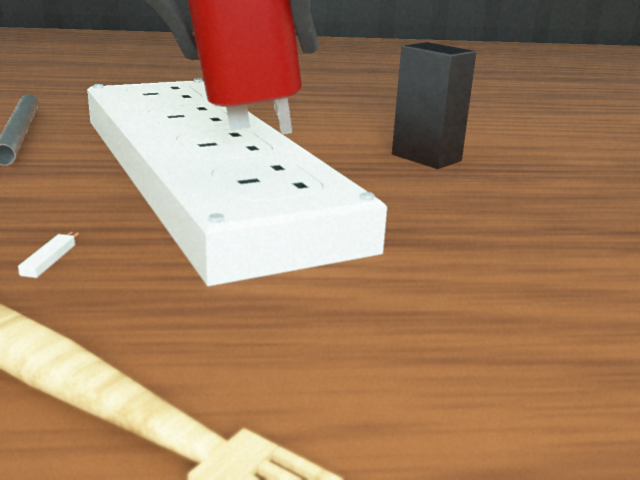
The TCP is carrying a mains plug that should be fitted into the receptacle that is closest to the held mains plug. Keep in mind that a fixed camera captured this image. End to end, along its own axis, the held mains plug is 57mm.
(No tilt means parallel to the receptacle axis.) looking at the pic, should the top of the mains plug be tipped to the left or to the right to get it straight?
right
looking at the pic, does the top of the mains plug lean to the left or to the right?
left
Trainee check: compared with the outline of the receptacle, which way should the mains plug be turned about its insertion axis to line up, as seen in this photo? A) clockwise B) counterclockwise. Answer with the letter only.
B
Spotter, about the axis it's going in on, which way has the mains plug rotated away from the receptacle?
Clockwise
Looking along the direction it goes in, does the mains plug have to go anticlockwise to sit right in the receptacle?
Yes
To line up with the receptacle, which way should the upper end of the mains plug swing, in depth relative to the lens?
Away from the lens
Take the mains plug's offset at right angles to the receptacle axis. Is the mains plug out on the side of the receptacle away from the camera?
Yes
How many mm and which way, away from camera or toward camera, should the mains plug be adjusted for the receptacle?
8.4 mm toward the camera.
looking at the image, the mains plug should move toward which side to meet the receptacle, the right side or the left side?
the right side
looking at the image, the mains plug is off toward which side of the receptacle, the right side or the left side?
the left side
